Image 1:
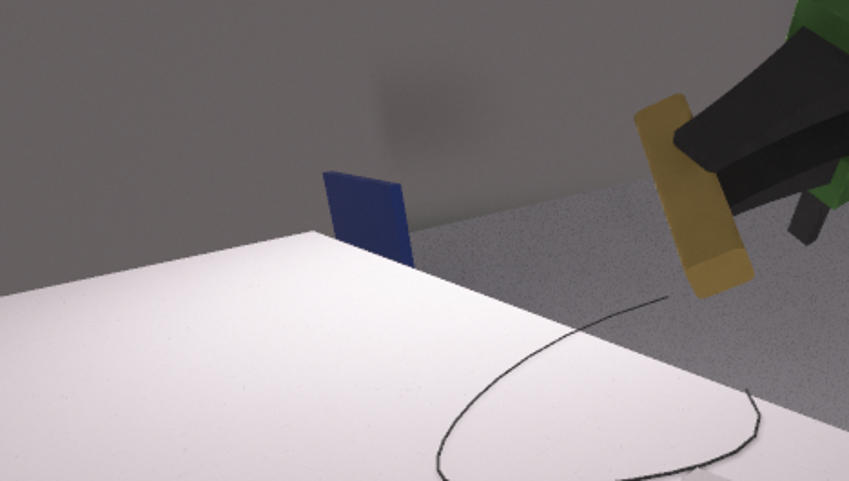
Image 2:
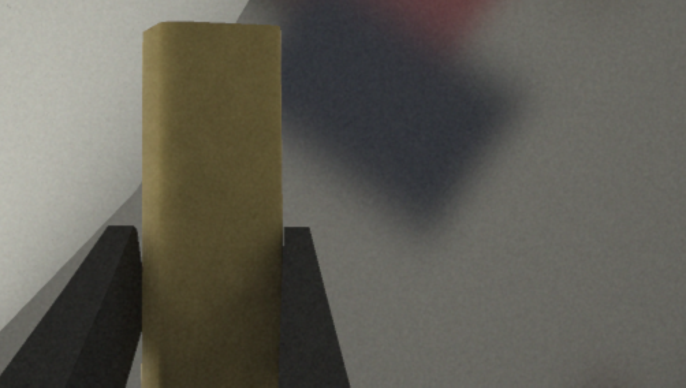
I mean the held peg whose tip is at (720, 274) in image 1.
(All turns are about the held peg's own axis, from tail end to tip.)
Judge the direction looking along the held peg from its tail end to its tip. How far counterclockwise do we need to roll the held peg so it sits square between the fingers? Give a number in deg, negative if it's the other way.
25
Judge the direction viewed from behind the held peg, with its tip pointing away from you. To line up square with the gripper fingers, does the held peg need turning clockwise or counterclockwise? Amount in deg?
25° counterclockwise
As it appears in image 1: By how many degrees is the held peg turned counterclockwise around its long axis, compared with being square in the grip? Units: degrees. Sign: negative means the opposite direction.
25
